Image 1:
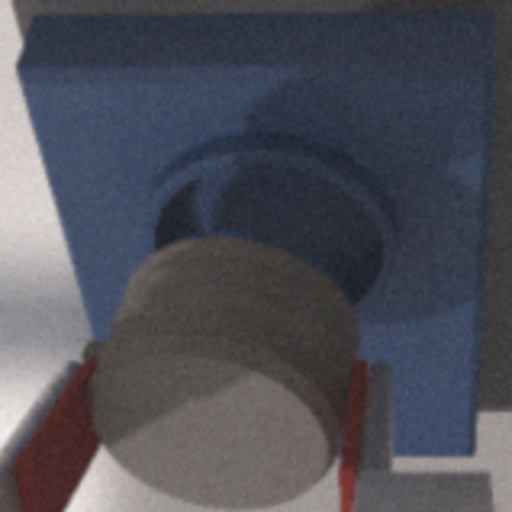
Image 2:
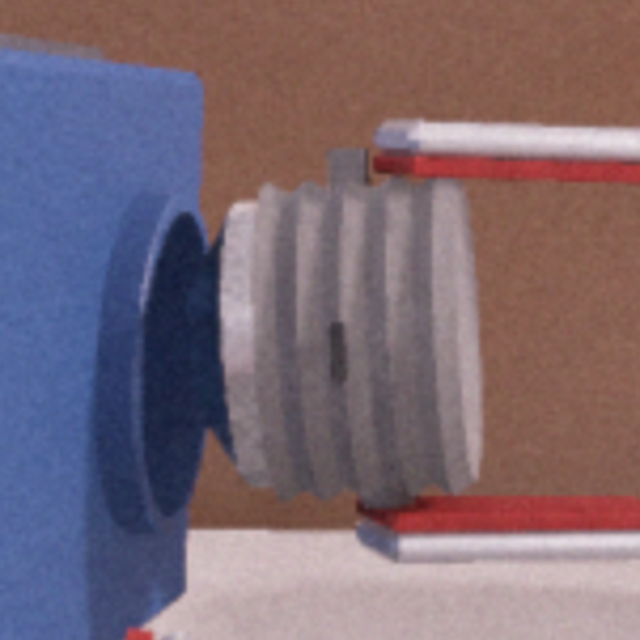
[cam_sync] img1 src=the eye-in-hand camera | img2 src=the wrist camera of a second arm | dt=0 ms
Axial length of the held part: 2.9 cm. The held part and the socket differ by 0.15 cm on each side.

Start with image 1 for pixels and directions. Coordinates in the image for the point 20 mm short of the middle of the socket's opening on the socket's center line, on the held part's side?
[257, 354]
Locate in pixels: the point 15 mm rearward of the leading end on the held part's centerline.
[232, 360]
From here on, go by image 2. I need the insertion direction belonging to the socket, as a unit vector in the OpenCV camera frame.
[-0.97, -0.07, 0.22]
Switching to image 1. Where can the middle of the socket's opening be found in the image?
[269, 251]
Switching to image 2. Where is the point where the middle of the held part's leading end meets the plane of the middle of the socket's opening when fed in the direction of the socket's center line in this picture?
[171, 346]
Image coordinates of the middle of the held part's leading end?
[200, 348]
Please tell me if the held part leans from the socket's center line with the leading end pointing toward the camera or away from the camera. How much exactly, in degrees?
2 degrees toward
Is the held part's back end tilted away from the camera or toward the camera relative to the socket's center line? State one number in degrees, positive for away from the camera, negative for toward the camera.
+2
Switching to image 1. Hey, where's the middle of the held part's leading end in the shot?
[253, 286]
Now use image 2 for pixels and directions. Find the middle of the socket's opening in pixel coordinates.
[179, 365]
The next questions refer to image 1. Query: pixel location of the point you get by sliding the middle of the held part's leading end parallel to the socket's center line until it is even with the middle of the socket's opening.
[255, 270]
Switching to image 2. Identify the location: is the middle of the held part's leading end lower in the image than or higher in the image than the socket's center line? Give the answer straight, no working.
higher
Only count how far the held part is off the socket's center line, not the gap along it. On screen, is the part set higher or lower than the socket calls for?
higher
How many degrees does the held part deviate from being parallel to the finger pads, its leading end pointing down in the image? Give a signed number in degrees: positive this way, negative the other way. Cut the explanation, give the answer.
+6
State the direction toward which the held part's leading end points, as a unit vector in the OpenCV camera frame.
[-0.98, 0.04, 0.19]
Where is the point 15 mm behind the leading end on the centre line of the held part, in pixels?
[337, 340]
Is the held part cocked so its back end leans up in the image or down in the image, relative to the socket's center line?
up
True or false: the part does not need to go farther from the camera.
False
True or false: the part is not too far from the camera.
True
